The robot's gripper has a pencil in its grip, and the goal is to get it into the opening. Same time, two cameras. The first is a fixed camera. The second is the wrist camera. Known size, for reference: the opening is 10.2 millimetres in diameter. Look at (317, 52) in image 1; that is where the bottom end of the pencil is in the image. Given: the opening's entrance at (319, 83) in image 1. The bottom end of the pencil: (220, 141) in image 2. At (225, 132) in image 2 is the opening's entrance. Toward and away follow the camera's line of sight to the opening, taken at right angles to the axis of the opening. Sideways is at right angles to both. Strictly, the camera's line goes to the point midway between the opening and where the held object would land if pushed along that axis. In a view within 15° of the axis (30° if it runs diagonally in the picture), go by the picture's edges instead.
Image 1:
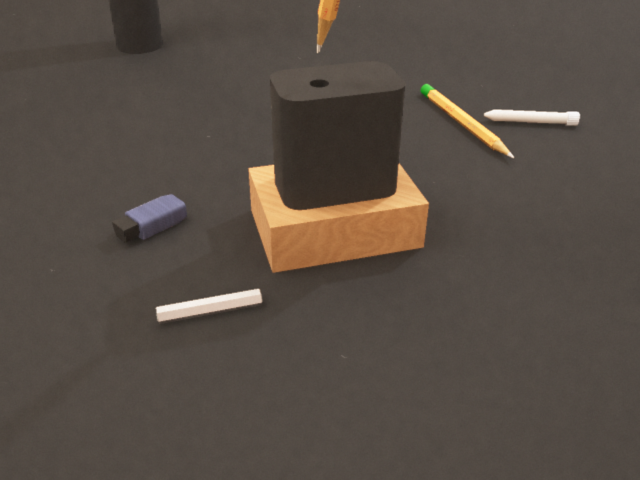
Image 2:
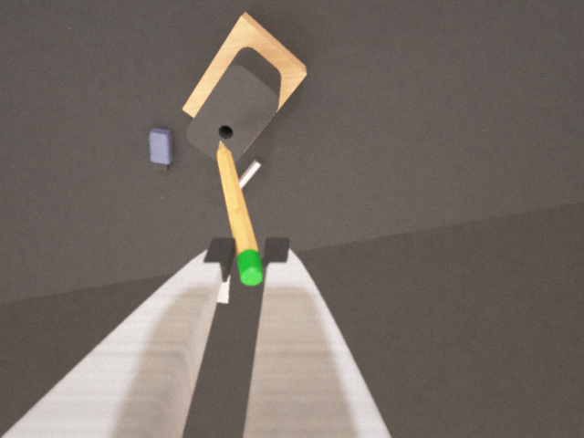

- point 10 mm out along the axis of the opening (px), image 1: (319, 64)
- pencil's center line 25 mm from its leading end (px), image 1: (328, 6)
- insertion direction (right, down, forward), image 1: [0.00, 0.81, 0.59]
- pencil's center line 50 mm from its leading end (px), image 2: (229, 178)
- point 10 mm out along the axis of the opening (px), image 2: (223, 138)
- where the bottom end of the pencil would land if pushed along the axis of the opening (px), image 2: (224, 132)
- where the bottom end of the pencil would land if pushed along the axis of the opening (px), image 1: (317, 83)
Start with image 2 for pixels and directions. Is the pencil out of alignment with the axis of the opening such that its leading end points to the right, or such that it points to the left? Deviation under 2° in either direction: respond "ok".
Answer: left
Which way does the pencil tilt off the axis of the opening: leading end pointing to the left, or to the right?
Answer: left
